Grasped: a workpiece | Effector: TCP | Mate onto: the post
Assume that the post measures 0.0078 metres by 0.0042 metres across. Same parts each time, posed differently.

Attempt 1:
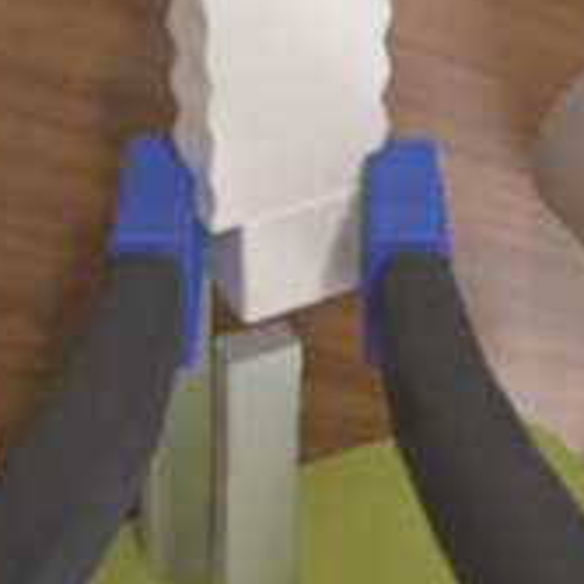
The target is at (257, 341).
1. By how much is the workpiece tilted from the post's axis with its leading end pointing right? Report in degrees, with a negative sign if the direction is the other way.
2
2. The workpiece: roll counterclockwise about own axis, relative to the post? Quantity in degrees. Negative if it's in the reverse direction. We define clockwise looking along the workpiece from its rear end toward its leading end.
4
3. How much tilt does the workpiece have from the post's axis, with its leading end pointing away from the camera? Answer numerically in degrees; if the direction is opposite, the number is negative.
-2
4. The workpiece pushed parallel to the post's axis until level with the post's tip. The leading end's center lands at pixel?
(282, 316)
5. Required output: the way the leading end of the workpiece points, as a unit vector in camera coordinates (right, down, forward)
[0.01, 0.84, 0.54]
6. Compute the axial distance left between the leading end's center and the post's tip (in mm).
4.8

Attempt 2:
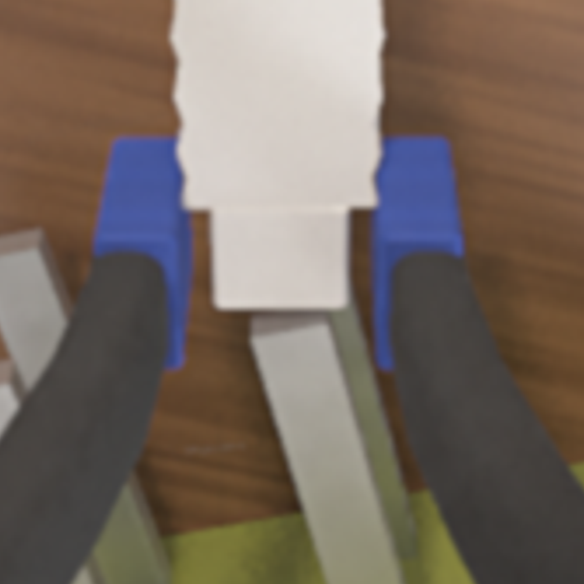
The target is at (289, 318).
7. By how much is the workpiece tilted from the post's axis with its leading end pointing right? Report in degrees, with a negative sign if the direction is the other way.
-12
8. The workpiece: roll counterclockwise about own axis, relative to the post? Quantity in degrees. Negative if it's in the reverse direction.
-1
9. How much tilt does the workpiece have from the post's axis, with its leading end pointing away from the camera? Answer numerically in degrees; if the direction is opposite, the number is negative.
3
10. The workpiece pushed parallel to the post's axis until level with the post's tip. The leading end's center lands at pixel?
(290, 308)
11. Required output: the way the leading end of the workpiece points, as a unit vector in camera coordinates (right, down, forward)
[0.01, 0.84, 0.54]
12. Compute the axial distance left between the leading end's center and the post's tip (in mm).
3.7

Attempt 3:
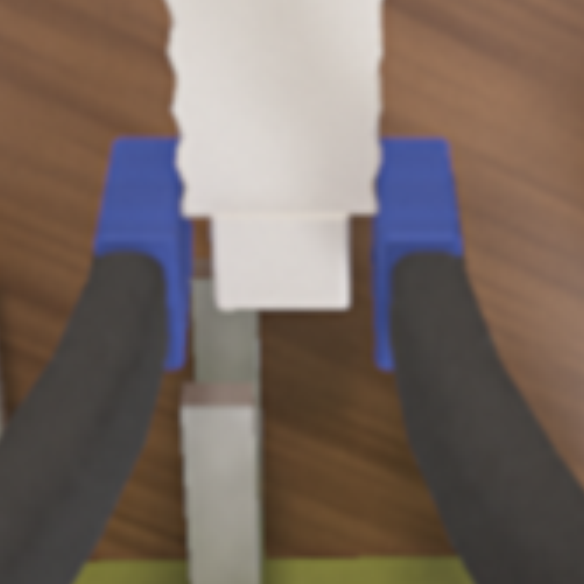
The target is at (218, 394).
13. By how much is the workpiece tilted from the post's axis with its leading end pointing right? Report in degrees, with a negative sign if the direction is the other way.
1
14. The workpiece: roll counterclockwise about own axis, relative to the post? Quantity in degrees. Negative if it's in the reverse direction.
-1
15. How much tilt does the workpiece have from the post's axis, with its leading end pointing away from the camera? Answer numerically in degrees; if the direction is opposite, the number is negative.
6
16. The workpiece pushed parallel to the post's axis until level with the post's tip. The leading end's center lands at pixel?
(284, 423)
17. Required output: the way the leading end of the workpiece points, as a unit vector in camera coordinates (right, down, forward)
[0.02, 0.80, 0.60]
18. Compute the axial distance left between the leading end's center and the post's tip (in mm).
19.0

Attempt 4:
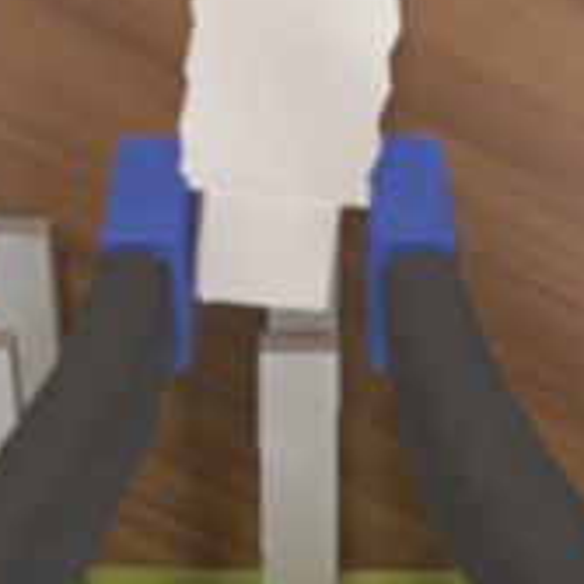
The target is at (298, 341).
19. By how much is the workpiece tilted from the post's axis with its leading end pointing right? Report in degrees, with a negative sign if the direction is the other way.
-7
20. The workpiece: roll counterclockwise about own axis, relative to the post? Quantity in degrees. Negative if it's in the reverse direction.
1
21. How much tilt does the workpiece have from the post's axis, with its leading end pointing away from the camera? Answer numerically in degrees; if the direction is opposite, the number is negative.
0
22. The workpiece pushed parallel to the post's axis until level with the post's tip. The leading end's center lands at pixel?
(261, 341)
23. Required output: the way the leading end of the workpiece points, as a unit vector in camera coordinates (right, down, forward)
[-0.12, 0.90, 0.43]
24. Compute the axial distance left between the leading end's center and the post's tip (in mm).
7.1

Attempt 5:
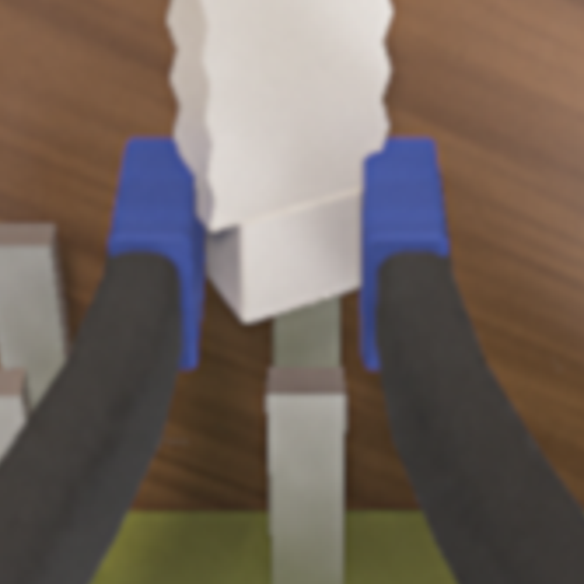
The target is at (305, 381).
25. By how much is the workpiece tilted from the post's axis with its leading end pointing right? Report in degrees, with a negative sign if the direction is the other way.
0
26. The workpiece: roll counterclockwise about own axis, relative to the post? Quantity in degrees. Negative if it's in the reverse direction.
27
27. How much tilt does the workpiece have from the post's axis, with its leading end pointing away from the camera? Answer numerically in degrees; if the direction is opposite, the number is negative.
-4
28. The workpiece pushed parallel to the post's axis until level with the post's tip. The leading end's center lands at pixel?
(285, 363)
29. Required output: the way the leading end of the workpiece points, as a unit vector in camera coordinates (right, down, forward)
[0.01, 0.84, 0.54]
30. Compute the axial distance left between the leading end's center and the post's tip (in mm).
11.5

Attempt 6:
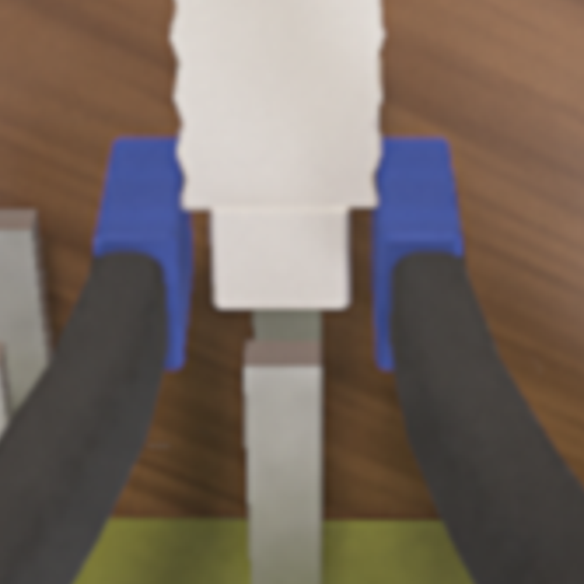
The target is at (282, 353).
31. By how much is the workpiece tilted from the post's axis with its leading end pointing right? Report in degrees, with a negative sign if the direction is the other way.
0
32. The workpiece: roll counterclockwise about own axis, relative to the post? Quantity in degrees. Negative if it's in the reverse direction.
0
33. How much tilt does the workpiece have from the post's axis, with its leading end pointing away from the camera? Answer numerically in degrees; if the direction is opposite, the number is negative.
0
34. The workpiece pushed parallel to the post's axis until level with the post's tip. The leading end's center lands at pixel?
(282, 353)
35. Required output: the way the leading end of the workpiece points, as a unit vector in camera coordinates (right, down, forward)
[0.01, 0.84, 0.54]
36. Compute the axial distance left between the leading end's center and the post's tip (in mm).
9.6

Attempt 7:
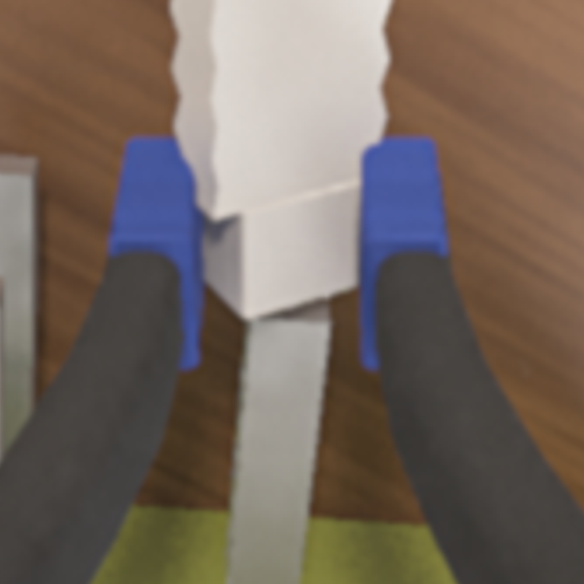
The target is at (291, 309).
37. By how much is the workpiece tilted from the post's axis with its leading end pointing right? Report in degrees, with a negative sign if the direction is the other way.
5
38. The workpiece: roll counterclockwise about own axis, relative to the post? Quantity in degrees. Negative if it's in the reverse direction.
30
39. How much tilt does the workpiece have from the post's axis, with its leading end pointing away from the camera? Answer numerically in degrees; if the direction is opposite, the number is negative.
-3
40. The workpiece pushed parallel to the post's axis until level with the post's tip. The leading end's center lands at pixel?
(277, 308)
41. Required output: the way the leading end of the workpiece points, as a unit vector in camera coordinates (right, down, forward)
[-0.01, 0.89, 0.45]
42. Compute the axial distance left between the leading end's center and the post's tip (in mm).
3.3

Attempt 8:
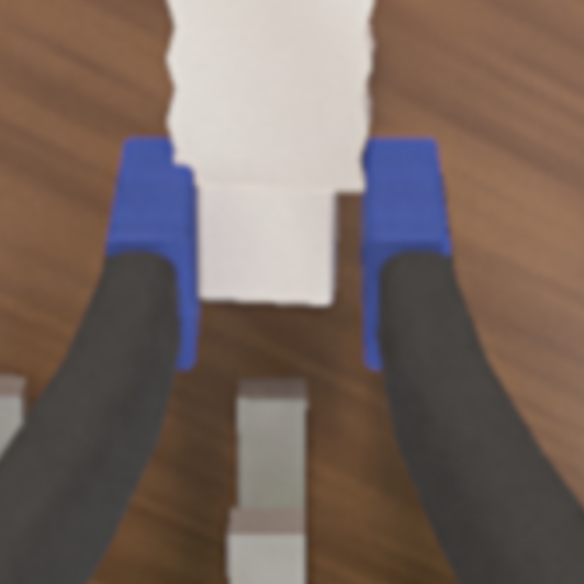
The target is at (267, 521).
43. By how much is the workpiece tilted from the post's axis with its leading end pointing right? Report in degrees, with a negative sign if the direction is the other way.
-1
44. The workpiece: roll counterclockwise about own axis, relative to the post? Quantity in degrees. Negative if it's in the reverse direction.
-4
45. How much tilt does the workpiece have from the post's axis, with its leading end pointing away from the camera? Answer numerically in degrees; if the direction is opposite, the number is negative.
-7
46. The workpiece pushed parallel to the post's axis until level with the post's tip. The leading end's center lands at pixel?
(268, 496)
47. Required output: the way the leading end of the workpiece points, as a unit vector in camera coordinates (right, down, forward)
[-0.02, 0.94, 0.33]
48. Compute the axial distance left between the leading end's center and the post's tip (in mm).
26.7
